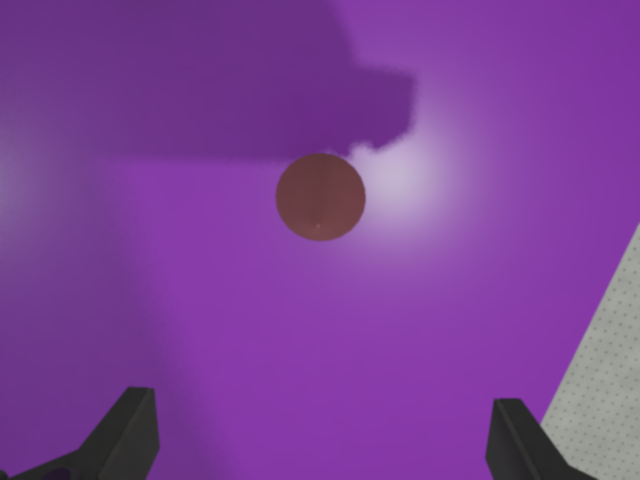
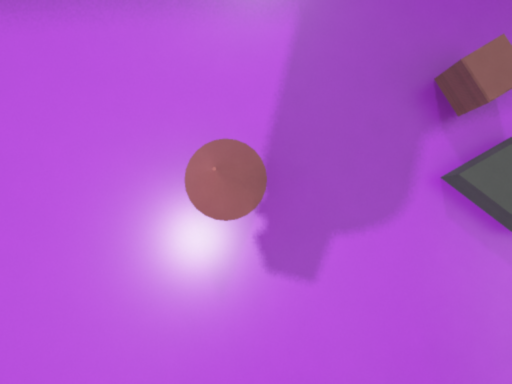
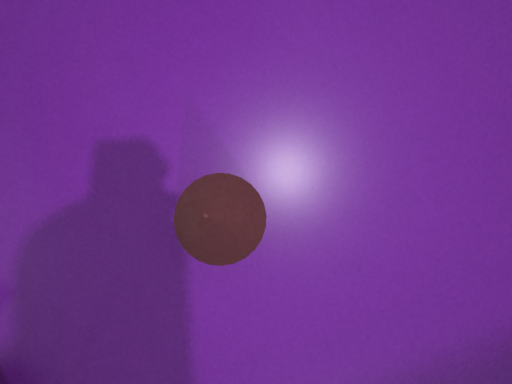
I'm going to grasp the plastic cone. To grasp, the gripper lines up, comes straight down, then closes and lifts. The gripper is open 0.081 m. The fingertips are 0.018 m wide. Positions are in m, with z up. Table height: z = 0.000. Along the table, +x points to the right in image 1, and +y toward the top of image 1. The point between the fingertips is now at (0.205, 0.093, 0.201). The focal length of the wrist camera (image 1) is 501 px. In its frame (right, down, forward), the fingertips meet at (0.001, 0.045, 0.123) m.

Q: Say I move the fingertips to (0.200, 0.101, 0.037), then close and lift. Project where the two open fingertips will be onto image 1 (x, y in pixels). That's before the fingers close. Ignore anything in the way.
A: (245, 210) and (392, 214)

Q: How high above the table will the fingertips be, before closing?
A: 0.037 m

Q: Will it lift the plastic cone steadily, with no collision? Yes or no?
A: Yes
